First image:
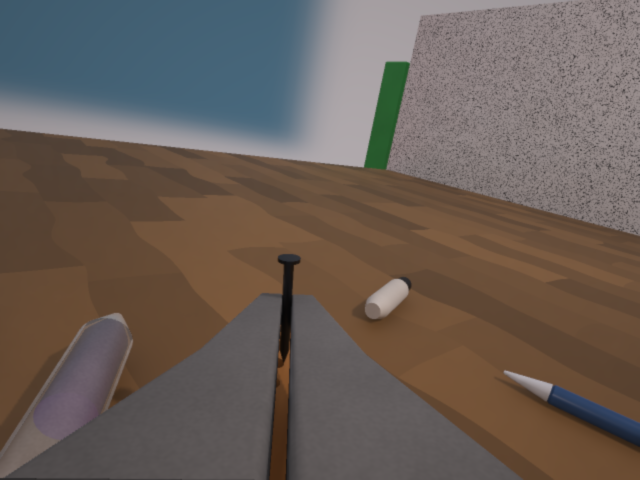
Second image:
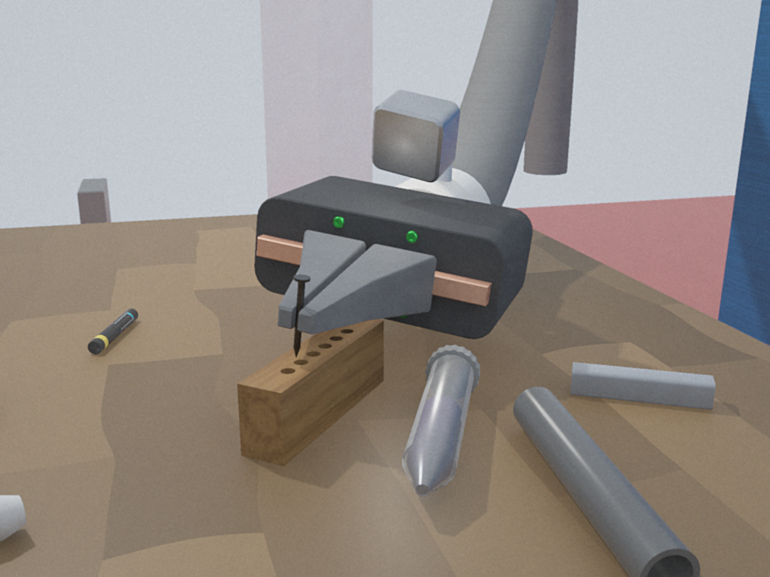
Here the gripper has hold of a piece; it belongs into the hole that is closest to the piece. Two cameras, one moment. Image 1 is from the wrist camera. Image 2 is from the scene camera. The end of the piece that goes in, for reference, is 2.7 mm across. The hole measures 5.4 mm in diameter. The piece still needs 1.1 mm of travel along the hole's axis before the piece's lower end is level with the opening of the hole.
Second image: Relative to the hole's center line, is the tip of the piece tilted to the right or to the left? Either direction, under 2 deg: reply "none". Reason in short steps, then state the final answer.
Tip at [296, 357]
30 mm back along its center line: [301, 280]
If it were straight, that would be at [293, 278]
The difference has a component of 8.2 px to the right
At about 2.84 px/mm, that's 8.2 / 2.84 = 2.9 mm
Its top leans asin(2.9 / 30) = 6° that way, so its tip points to the left
Answer: left
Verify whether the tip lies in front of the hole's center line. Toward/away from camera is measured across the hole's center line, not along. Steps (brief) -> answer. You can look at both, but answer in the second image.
The second image: tip at [296, 357], hole at [300, 362]
The first image: tip at [283, 362], hole at [274, 362]
Let g be the gap along the axis, d the offset away from the second image's camera, and s the offset to the right in the second image
s ≈ -1.7 mm
In the second image it looks 1.9 mm out along the axis: 0.92 g + 0.38 d = 1.9
In the first image it looks 0.4 mm out along the axis: 0.83 g - 0.49 d - 0.27 s = 0.4
Solving: g = 1.2 mm, d = 2.1 mm
Answer: no
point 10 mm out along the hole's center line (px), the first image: [279, 331]
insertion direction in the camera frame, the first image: [-0.18, 0.95, 0.27]
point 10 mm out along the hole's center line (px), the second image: [300, 336]
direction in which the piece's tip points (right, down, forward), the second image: [-0.10, 0.94, 0.33]
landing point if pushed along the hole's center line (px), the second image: [296, 360]
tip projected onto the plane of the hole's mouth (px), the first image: [283, 365]
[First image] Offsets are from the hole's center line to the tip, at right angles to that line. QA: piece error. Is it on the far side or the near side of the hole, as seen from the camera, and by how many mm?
Near side, 1.0 mm
